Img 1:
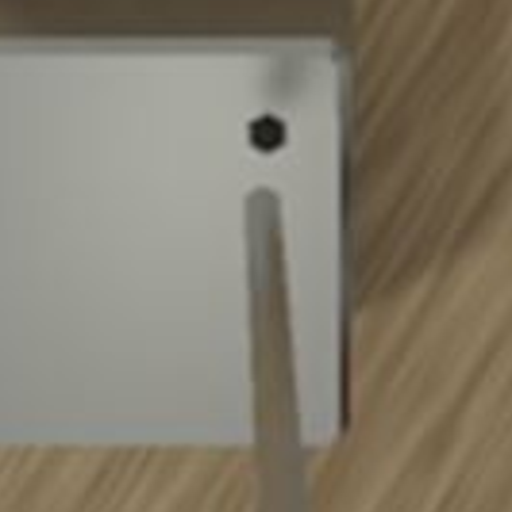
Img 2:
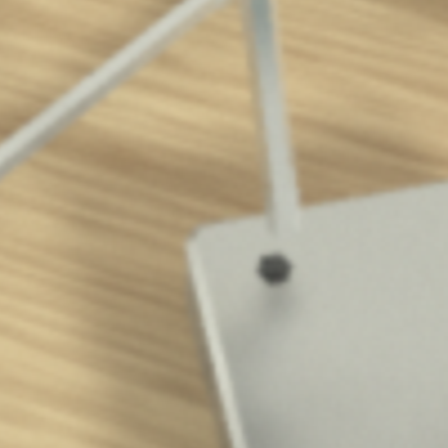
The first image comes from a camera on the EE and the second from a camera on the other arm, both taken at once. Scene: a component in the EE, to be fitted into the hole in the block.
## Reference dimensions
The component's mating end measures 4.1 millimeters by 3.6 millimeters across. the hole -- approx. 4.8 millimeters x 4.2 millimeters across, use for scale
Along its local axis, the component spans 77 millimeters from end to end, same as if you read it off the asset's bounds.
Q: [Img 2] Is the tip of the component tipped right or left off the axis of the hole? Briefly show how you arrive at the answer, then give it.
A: Tip at x=284, y=227
30 mm back along its center line: x=266, y=71
If it were straight, that would be at x=291, y=97
The difference has a component of 27.3 px left
At about 8.98 px/mm, that's 27.3 / 8.98 = 3.0 mm
Its back end leans asin(3.0 / 30) = 6° that way, so its tip points right
Answer: Right
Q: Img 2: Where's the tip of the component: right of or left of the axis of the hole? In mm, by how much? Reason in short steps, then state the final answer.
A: Tip at x=284, y=227, hole at x=274, y=269
Gap along the axis ≈ 9.5 mm
Pushed straight in, it lands at x=281, y=264
Its miss has a component of 7.2 px right
Scale that way ≈ 8.11 px/mm
Offset = 7.2 / 8.11 = 0.9 mm
Answer: Right, 0.9 mm
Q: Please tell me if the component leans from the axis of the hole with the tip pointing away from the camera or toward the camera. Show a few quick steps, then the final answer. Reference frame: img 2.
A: Tip at x=284, y=227
30 mm back along its center line: x=266, y=71
If it were straight, that would be at x=291, y=97
The difference has a component of 26.6 px away from the camera
At about 7.64 px/mm, that's 26.6 / 7.64 = 3.5 mm
Its back end leans asin(3.5 / 30) = 7° that way, so its tip points toward the camera
Answer: Toward
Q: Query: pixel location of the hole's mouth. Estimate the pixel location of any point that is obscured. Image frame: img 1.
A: x=267, y=133
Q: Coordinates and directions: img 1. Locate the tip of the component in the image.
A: x=261, y=203
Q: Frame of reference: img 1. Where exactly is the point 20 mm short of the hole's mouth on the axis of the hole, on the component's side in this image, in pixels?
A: x=245, y=271
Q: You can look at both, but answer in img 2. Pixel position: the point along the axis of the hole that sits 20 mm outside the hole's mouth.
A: x=278, y=189
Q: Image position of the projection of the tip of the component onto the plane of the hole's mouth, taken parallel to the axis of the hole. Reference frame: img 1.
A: x=270, y=143
